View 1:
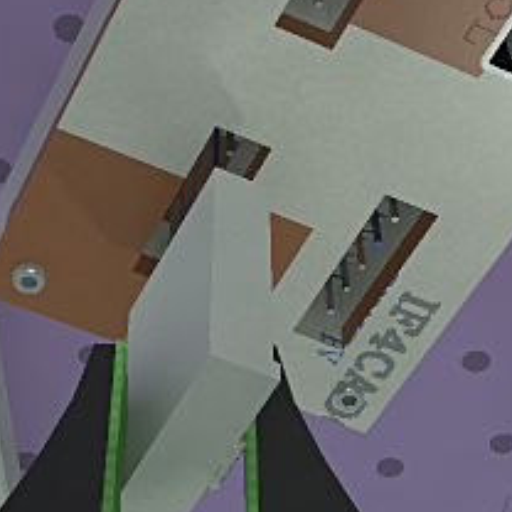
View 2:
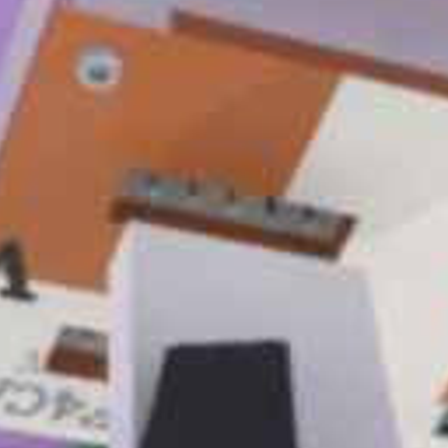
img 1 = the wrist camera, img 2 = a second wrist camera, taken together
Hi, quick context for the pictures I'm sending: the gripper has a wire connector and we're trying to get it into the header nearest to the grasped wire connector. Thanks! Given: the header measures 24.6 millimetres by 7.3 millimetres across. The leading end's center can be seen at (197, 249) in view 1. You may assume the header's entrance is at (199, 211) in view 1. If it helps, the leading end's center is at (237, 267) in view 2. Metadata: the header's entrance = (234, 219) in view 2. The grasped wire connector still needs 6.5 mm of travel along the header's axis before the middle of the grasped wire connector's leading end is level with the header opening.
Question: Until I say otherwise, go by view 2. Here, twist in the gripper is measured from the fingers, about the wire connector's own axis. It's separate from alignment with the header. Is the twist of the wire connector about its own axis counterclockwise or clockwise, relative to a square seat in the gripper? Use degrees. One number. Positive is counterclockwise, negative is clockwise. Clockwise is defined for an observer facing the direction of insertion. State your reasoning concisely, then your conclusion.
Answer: Across its leading end, its midline runs from (118, 243) to (352, 290)
Square in the fingers, that would run from (113, 282) to (361, 252)
So it's rolled about 25° clockwise
So: -25
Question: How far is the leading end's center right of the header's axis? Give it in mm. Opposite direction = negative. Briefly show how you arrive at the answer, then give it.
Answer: Leading end at (237, 267), header at (234, 219)
Gap along the axis ≈ 6.5 mm
Pushed straight in, it lands at (232, 218)
Its miss has a component of 1.3 px left
Scale that way ≈ 9.99 px/mm
Offset = 1.3 / 9.99 = 0.1 mm
So: -0.1
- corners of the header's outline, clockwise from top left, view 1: (215, 125), (272, 148), (184, 291), (131, 271)
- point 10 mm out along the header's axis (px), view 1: (197, 269)
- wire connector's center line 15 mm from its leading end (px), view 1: (192, 348)
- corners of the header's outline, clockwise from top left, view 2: (128, 167), (360, 217), (333, 267), (105, 220)
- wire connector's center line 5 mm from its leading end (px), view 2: (241, 307)
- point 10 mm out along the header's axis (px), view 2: (242, 295)
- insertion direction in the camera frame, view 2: [-0.09, -0.51, 0.85]
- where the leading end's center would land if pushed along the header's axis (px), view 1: (199, 212)
